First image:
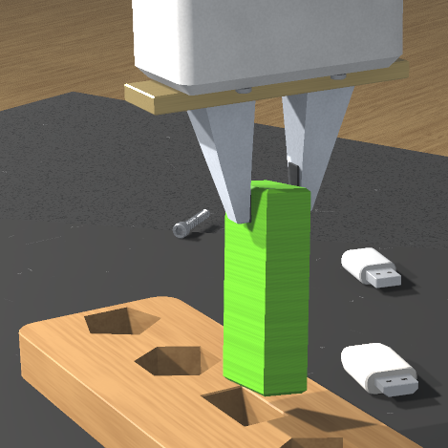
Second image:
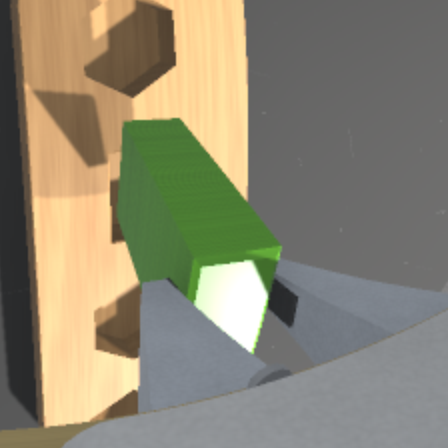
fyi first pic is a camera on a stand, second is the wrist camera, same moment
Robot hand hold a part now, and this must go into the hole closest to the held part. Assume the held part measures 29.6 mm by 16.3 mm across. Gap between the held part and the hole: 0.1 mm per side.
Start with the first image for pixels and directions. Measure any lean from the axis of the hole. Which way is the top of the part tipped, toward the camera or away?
away
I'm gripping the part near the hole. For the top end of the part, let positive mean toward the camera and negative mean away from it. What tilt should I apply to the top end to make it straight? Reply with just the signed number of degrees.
10
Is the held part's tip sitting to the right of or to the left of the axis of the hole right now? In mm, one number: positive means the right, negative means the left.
7.2
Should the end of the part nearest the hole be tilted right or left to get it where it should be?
right
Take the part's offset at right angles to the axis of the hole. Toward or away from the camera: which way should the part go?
Away from the camera
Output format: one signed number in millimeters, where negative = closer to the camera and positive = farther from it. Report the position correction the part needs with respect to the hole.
11.1
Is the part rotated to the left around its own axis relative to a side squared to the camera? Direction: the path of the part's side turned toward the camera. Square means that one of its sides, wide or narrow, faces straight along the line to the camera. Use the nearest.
No
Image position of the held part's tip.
(263, 386)
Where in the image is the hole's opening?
(243, 405)
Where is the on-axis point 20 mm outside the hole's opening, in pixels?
(242, 352)
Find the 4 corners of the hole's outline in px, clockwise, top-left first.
(201, 395), (241, 385), (286, 415), (245, 425)
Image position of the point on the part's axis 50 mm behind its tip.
(266, 240)
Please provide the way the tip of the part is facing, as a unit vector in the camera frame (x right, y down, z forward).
[0.00, 0.99, 0.12]
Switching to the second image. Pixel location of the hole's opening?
(136, 195)
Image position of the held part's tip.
(147, 166)
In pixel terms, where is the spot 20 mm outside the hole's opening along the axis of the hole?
(159, 218)
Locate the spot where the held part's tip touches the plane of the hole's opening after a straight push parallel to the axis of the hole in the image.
(133, 155)
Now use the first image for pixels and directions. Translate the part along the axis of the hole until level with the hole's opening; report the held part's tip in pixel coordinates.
(264, 418)
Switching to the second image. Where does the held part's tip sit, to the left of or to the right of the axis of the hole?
Left
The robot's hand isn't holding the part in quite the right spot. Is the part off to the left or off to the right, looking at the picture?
It's off to the left.
